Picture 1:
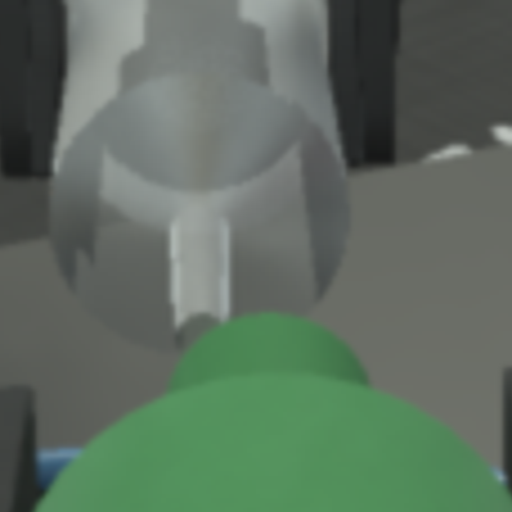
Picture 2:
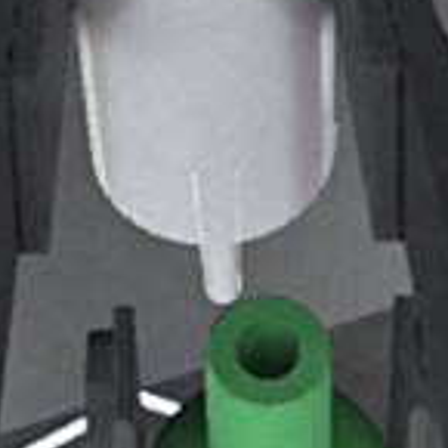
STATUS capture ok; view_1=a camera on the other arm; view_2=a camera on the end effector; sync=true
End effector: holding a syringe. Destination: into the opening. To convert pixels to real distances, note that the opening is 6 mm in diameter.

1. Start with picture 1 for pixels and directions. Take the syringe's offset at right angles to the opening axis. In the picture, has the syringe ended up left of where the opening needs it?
Yes

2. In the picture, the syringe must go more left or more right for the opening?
More right
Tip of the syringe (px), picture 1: (201, 337)
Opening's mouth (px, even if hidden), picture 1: (269, 408)
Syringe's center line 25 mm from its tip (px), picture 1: (199, 189)
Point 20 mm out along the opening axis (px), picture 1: (264, 270)
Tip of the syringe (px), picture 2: (223, 287)
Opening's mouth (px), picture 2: (267, 349)
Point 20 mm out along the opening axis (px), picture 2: (264, 210)
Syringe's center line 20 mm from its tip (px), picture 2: (213, 137)
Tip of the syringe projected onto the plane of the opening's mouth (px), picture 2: (225, 352)
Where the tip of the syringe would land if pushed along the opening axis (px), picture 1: (200, 408)
